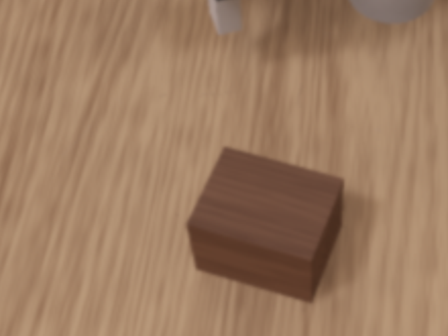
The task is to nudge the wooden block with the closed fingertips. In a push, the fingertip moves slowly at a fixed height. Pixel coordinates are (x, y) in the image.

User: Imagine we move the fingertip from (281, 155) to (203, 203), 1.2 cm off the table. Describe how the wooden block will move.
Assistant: It slides, and turns counterclockwise by about 40° (seen from above).
